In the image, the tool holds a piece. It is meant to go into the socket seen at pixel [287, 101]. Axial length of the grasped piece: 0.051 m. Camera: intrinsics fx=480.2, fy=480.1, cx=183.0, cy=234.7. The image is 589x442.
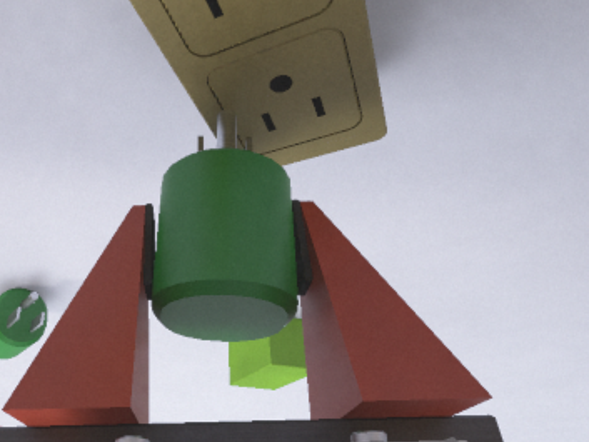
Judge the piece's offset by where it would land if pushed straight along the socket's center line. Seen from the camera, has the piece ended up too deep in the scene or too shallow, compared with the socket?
Too deep
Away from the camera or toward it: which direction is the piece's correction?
Toward the camera.
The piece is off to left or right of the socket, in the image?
Left
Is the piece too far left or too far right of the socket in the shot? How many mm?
Left, 16 mm
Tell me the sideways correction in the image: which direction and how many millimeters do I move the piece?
Right, 16 mm
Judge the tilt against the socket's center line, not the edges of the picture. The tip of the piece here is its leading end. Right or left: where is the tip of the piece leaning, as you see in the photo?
right
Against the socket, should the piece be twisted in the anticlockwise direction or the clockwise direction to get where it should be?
anticlockwise
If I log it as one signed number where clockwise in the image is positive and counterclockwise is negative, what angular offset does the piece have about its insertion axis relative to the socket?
24.8°
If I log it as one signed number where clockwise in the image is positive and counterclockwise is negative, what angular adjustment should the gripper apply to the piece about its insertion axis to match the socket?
-24.8°
